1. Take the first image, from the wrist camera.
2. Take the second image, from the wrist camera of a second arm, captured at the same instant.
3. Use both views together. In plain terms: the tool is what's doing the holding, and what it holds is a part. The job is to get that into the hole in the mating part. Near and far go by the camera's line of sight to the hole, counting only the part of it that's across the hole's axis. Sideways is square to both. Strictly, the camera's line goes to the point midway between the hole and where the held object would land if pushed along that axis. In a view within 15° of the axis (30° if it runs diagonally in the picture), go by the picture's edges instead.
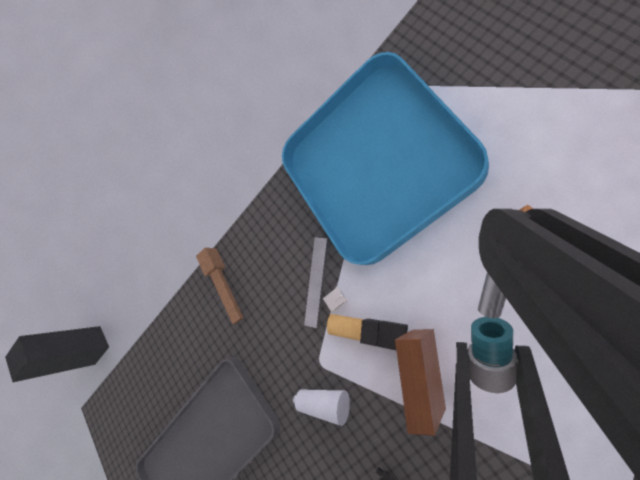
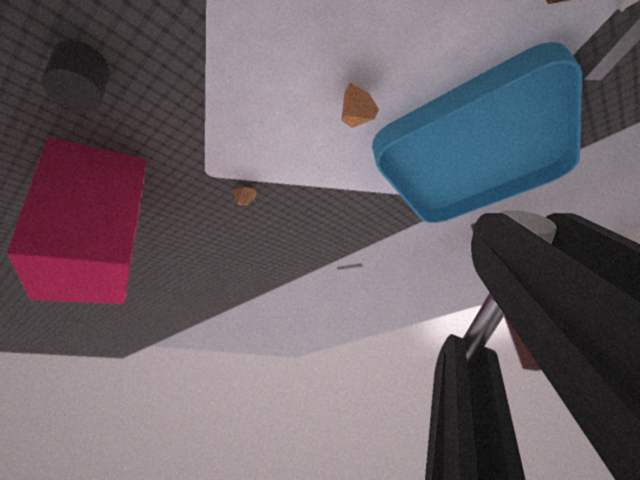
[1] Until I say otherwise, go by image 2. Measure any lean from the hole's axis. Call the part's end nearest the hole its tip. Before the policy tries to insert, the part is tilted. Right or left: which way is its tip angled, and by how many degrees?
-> Right, 11.7 degrees
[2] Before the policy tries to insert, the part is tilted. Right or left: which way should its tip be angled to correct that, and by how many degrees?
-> Left, 11.7 degrees
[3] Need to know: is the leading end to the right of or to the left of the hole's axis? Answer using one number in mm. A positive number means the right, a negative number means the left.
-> 0
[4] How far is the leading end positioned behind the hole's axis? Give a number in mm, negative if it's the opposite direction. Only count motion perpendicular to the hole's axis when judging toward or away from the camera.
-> 2
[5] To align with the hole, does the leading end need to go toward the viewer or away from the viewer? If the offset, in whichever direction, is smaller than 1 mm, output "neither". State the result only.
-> Toward
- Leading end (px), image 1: x=489, y=311
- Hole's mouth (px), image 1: x=491, y=329
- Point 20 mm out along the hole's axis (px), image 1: x=491, y=283
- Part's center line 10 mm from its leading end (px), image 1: x=495, y=288
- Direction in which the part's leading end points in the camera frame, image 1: [0.00, 0.89, 0.45]
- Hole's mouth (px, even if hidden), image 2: x=505, y=284
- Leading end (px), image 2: x=500, y=298
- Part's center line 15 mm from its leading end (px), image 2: x=481, y=328
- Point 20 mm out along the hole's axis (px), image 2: x=491, y=329
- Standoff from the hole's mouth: 7 mm
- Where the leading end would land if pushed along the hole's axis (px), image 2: x=505, y=282
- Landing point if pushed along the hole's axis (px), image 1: x=489, y=326
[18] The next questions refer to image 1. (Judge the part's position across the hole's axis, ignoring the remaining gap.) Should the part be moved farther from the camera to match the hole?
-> No
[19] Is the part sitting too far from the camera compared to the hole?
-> Yes
